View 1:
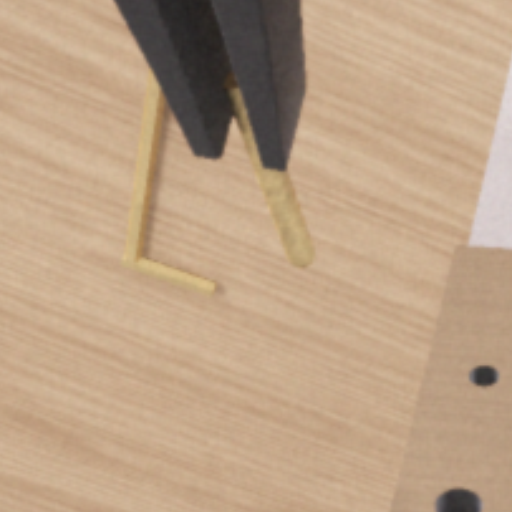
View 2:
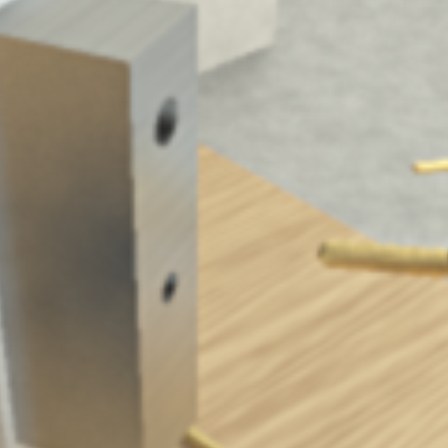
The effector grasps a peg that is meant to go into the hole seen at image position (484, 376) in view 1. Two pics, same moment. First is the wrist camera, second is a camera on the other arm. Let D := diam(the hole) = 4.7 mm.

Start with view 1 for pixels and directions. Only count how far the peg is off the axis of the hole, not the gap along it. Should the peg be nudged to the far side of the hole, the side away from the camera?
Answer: No
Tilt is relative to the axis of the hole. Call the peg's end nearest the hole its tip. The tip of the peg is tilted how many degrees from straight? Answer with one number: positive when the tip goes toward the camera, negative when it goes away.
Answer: -4°
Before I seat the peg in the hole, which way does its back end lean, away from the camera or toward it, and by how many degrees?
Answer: Toward the camera, by 4 degrees.
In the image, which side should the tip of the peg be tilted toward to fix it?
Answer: Left
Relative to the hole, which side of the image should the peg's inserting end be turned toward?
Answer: Left
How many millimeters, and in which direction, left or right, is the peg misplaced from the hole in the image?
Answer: 25.8 mm, left
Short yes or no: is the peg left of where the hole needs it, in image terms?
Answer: Yes
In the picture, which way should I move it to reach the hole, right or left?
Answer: right
